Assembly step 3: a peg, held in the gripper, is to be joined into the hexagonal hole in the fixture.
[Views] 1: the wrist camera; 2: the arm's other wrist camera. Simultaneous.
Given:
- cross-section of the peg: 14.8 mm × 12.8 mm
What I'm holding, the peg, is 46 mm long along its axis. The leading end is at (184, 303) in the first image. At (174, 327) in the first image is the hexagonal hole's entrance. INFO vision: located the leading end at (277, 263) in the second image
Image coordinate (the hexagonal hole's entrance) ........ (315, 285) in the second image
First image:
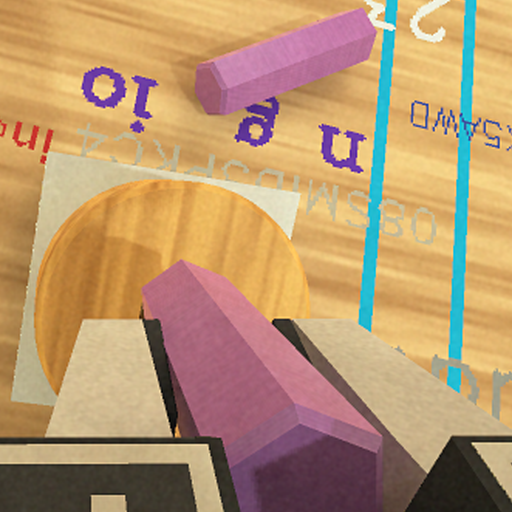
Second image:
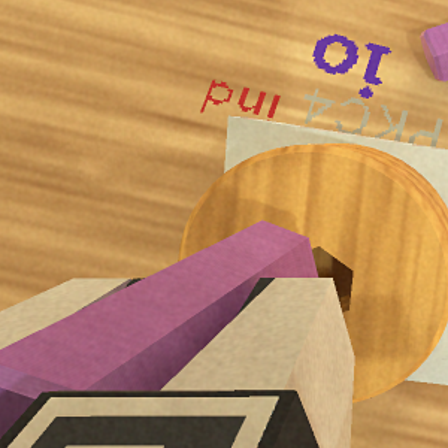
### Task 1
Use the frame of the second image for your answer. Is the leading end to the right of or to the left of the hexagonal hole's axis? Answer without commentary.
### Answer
left
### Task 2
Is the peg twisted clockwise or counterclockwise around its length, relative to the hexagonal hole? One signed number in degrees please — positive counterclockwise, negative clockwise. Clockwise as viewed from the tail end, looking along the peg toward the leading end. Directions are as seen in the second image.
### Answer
17
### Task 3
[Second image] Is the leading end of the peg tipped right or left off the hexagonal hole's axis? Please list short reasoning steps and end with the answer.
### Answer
Leading end at (277, 263)
30 mm back along its center line: (148, 352)
If it were straight, that would be at (163, 330)
The difference has a component of 18.6 px left
At about 9.94 px/mm, that's 18.6 / 9.94 = 1.9 mm
Its tail end leans asin(1.9 / 30) = 4° that way, so its leading end points right
So: right
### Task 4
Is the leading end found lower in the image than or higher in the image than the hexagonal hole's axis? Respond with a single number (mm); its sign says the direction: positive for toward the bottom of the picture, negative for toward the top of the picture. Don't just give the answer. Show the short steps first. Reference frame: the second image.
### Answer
Leading end at (277, 263), hexagonal hole at (315, 285)
Gap along the axis ≈ 12.0 mm
Pushed straight in, it lands at (303, 247)
Its miss has a component of 38.5 px toward the top of the picture
Scale that way ≈ 5.3 px/mm
Offset = 38.5 / 5.3 = 7.3 mm
So: -7.3
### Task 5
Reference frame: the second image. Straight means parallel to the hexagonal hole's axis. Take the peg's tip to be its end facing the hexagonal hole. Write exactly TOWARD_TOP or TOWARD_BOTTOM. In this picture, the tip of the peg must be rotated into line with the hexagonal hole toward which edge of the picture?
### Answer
TOWARD_BOTTOM
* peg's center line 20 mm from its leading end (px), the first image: (216, 356)
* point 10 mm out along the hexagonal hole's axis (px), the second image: (295, 302)
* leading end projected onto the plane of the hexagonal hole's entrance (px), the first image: (166, 287)
